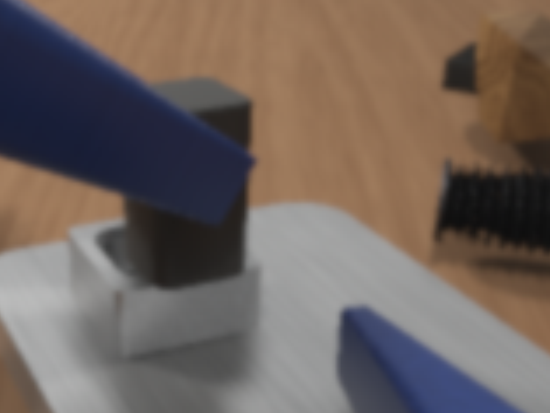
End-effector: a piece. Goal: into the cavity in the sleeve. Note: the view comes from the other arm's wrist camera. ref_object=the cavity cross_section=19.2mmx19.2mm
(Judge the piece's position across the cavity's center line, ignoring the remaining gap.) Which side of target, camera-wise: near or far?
Near.
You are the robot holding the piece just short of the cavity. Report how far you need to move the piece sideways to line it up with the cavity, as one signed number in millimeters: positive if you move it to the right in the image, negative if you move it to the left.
-4.0 mm
